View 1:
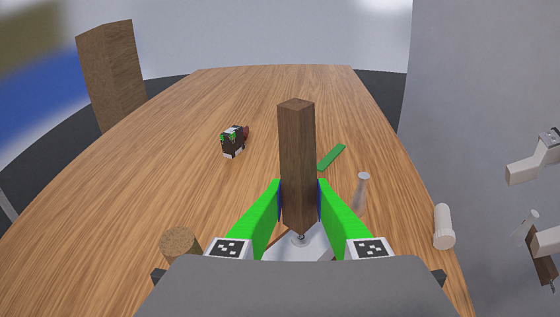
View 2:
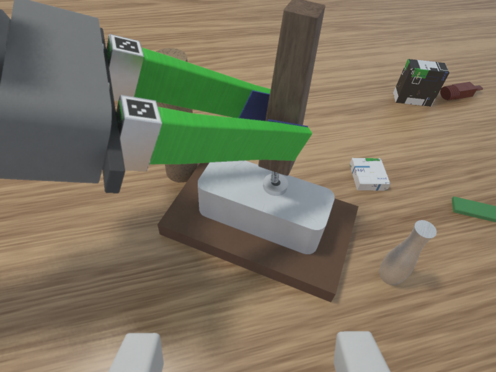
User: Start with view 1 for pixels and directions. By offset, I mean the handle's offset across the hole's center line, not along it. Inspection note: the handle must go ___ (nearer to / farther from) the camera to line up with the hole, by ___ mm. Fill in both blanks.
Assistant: Farther from, 1.2 mm
